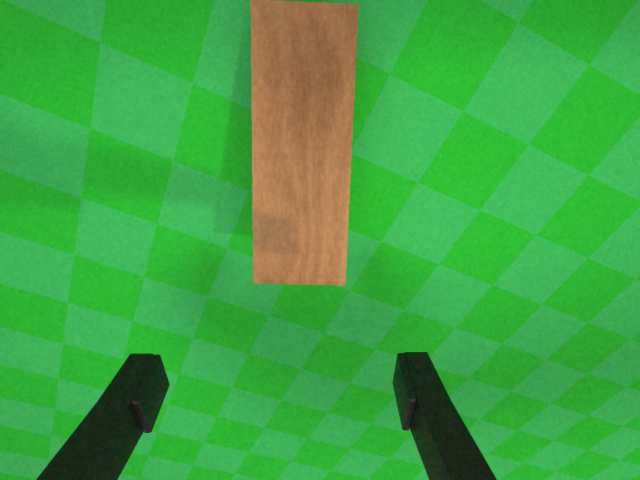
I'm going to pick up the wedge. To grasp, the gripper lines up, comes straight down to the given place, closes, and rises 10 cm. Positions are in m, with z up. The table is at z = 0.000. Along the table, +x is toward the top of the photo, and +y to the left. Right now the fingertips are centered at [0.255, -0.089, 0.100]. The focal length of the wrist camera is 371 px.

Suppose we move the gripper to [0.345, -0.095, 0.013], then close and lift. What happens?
The fingers miss it, and close on air.
